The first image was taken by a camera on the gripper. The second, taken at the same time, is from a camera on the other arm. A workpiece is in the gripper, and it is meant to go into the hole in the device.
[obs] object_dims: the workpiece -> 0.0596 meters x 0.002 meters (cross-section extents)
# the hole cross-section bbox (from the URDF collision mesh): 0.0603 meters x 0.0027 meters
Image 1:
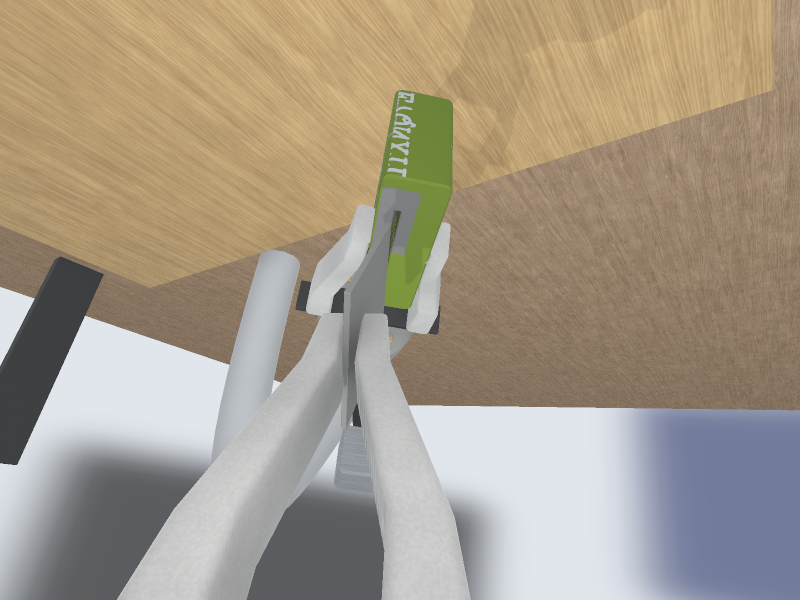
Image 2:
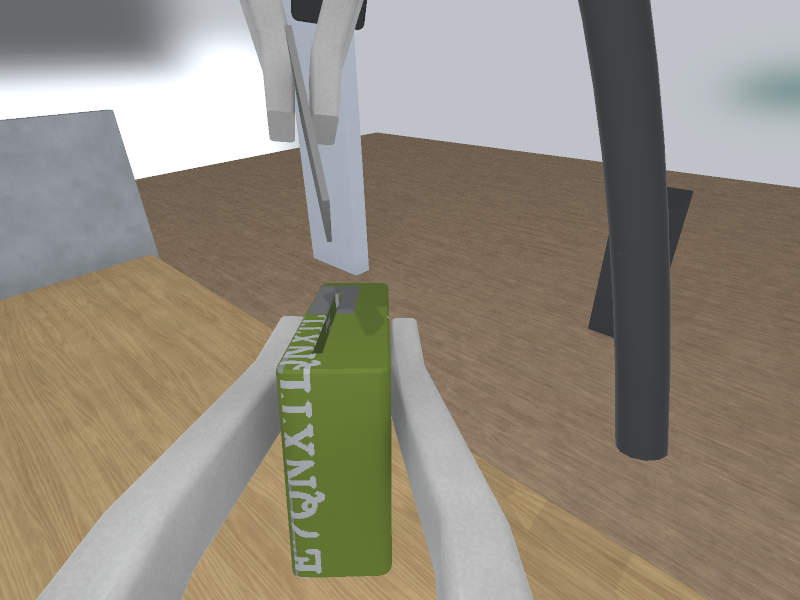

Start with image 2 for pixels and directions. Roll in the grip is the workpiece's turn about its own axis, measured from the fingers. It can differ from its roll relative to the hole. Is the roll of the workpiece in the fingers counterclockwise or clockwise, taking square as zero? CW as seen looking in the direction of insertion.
Clockwise
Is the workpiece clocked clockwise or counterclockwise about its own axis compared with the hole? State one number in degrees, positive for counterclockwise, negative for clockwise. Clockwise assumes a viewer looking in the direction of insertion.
8
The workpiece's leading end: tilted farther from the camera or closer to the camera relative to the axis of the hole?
Closer
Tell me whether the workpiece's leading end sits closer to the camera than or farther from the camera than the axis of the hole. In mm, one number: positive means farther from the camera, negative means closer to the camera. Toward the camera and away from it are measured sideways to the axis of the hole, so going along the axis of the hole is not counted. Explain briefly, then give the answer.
Image 2: leading end at [328, 225], hole at [329, 317]
Image 1: leading end at [383, 288], hole at [386, 257]
Let g be the gap along the axis, d the offset away from image 2's camera, and s the offset to the right in image 2
s ≈ 0.8 mm
In image 2 it looks 31.5 mm out along the axis: 0.95 g + 0.31 d = 31.5
In image 1 it looks 13.0 mm out along the axis: 0.75 g - 0.66 d - 0.03 s = 13.0
Solving: g = 28.9 mm, d = 13.1 mm
Answer: 13.1
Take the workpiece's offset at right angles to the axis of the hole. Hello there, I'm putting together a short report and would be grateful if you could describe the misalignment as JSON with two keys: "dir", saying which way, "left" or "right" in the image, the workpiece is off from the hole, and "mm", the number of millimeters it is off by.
{"dir": "right", "mm": 0.8}
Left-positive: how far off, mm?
-0.8 mm
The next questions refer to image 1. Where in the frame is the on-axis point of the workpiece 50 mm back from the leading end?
[345, 367]
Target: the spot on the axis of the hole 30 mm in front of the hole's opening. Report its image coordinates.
[380, 308]
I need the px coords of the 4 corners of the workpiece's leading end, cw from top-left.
[386, 223], [391, 224], [381, 342], [376, 341]
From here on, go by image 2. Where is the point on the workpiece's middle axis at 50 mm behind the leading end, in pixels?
[297, 85]
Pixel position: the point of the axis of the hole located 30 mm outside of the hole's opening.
[325, 226]
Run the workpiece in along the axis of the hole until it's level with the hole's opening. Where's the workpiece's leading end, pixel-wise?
[331, 305]
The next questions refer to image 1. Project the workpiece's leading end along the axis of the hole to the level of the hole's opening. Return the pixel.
[389, 238]
